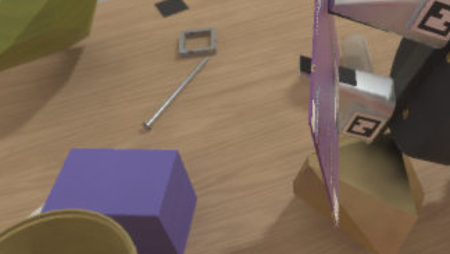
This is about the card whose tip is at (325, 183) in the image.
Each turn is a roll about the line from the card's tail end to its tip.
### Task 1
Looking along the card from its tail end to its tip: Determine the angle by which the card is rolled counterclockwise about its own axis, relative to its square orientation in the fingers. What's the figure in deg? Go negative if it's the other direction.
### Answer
-30
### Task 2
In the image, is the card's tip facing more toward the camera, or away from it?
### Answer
Toward
